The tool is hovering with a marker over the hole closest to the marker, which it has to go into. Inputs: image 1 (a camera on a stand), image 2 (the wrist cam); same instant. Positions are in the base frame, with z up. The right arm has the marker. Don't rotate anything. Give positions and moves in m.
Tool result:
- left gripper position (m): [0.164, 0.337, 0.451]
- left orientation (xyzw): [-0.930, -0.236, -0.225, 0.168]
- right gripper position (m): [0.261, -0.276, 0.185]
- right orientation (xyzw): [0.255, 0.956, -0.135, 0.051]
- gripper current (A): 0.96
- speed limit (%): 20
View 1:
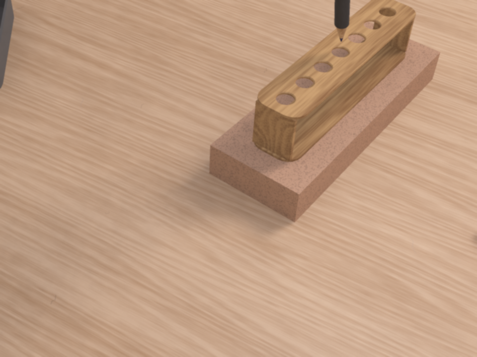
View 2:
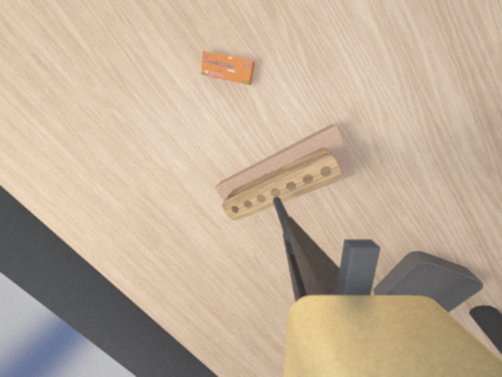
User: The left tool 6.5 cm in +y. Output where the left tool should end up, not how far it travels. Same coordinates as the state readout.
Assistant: [0.164, 0.402, 0.451]
